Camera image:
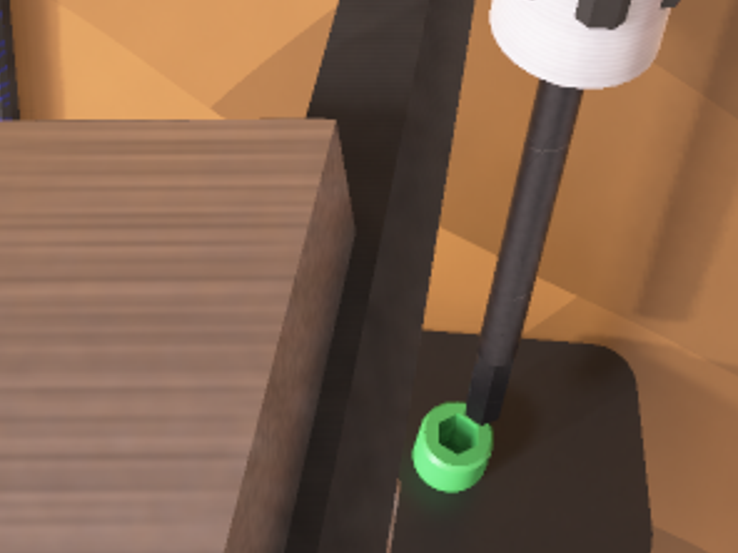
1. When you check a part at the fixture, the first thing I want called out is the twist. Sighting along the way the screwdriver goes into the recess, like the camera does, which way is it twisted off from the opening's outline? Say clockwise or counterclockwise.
clockwise
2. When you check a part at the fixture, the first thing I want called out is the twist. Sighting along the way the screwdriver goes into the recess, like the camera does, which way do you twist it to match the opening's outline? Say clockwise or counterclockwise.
counterclockwise
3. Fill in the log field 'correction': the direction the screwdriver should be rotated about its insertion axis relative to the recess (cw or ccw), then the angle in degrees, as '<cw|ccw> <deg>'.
ccw 6
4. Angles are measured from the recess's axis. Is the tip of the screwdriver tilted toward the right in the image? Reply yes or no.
yes
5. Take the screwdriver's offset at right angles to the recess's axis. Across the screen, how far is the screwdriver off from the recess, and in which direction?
2 mm to the right
